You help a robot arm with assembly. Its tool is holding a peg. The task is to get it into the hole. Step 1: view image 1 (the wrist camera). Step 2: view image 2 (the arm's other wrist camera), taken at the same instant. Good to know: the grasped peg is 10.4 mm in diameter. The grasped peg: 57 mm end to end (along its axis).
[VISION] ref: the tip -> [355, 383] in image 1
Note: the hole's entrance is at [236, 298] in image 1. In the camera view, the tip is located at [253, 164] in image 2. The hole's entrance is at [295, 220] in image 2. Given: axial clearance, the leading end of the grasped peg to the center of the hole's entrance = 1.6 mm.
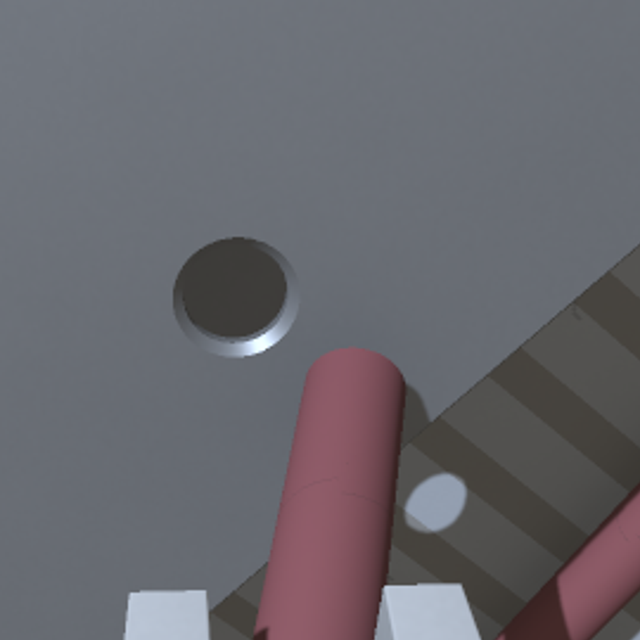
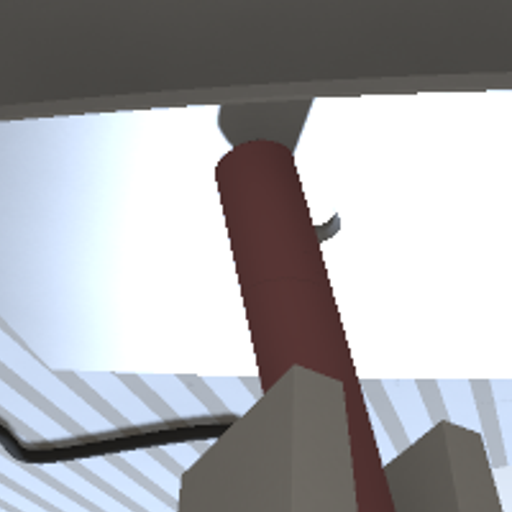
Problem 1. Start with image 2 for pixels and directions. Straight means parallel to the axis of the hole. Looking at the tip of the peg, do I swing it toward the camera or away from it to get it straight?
Toward
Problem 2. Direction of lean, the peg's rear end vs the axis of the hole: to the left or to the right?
Right
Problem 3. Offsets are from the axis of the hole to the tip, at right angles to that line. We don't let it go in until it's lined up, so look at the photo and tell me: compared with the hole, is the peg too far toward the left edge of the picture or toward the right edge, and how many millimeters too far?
Toward the left edge, 7 mm
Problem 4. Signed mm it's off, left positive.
7 mm
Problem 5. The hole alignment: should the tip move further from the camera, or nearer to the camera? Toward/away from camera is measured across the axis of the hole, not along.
Further
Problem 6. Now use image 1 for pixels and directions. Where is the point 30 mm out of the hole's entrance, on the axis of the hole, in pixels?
[262, 433]
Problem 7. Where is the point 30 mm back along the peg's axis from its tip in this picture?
[323, 598]
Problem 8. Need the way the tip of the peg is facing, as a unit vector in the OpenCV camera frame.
[0.21, -0.62, 0.75]
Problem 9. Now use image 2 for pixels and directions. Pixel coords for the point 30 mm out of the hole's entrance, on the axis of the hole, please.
[269, 417]
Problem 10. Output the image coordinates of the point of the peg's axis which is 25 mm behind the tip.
[295, 328]
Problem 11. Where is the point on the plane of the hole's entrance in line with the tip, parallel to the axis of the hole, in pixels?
[255, 154]
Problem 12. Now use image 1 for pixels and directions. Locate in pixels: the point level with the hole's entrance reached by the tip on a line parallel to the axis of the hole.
[353, 377]
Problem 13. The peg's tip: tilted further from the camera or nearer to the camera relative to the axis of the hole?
Nearer
